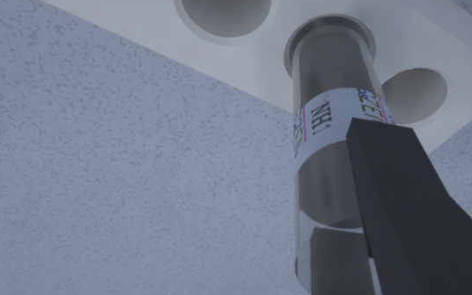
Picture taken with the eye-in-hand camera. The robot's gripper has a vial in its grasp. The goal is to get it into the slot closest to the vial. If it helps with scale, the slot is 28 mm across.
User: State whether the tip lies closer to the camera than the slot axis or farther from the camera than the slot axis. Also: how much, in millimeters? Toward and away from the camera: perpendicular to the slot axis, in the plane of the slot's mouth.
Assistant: farther, 0.4 mm

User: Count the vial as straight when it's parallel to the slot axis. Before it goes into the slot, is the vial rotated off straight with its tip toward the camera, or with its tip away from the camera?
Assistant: It's rotated with its tip away from the camera.

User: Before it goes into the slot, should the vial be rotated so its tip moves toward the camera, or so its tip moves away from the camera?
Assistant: It should be rotated so its tip moves toward the camera.

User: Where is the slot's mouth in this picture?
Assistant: (329, 56)

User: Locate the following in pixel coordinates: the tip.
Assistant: (330, 62)

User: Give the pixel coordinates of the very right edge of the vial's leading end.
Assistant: (365, 54)

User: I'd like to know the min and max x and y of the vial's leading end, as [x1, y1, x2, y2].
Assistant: [296, 27, 365, 92]

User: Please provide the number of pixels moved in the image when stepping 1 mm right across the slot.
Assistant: 2.9

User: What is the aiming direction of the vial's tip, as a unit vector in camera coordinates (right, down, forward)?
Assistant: [0.00, -0.63, 0.77]

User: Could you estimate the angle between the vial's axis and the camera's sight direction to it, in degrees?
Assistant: 25°

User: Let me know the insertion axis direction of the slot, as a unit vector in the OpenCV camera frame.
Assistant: [-0.04, -0.76, 0.64]

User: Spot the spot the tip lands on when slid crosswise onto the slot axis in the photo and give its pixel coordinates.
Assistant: (330, 61)

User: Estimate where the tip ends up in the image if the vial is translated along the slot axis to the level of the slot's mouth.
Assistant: (329, 57)
